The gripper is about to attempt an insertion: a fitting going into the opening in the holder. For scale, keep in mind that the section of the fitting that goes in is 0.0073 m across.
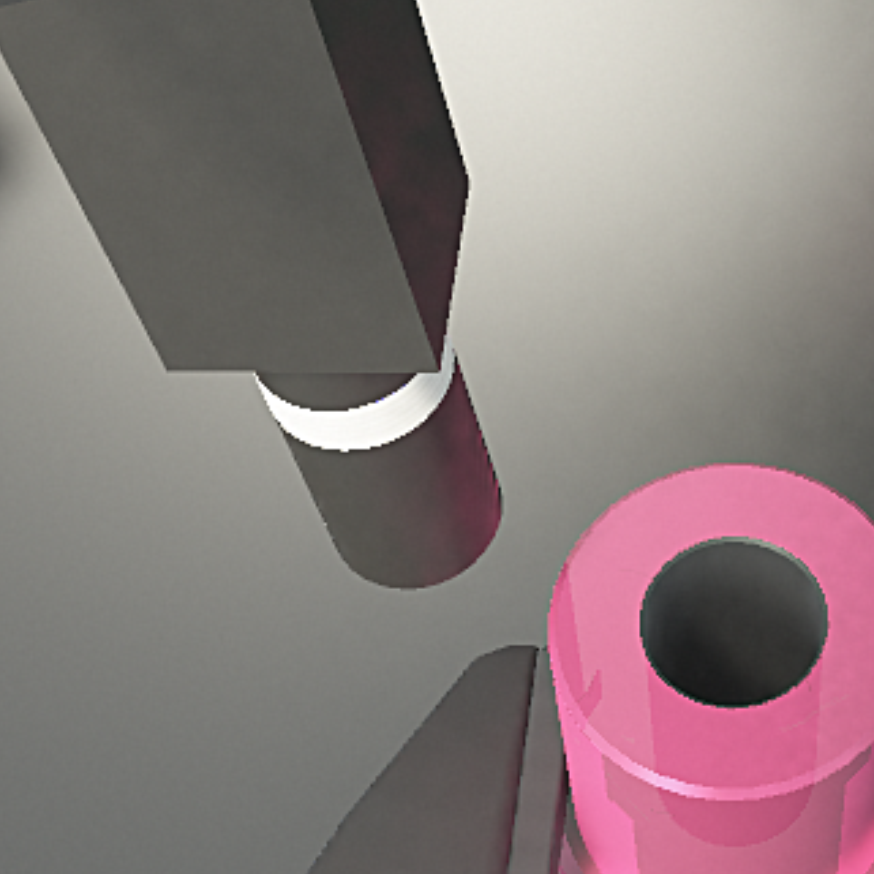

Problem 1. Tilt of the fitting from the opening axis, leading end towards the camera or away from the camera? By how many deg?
2 degrees towards
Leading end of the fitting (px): (418,516)
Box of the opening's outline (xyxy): [643, 540, 823, 704]
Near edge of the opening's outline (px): (747,703)

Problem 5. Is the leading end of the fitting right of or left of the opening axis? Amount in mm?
13.2 mm left

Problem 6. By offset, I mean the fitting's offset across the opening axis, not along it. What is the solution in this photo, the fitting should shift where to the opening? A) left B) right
B
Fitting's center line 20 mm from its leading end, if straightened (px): (355,255)
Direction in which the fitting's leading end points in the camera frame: [0.04, 0.57, 0.82]

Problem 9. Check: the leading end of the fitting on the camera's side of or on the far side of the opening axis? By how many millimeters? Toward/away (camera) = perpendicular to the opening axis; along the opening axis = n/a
2.5 mm to the far side

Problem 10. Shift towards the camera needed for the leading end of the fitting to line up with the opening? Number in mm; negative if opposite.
+2.5
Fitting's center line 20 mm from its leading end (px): (310,245)
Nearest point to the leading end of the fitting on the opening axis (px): (733,525)

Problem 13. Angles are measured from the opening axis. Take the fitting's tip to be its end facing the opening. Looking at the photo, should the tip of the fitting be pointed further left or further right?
It should be pointed further left.

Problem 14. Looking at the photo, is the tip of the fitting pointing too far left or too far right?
It's pointing too far right.
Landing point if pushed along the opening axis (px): (441,612)
